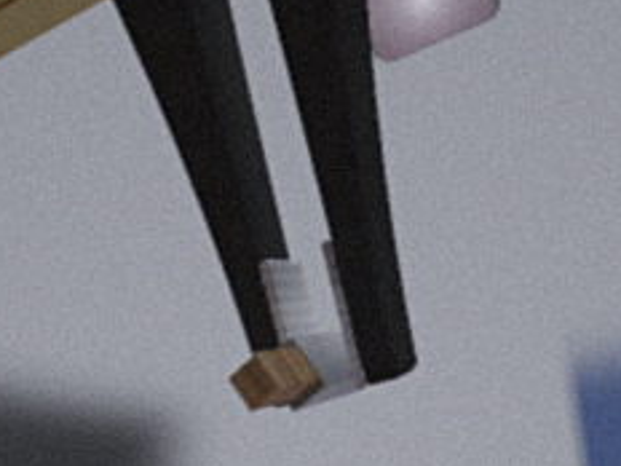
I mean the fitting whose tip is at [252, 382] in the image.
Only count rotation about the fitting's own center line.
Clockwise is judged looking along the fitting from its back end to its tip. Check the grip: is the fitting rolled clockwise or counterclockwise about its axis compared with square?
clockwise
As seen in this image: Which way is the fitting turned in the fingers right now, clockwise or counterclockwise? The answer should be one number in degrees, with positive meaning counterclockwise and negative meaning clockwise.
23
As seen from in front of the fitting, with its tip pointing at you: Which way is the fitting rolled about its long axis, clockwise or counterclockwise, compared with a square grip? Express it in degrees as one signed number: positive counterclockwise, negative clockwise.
23
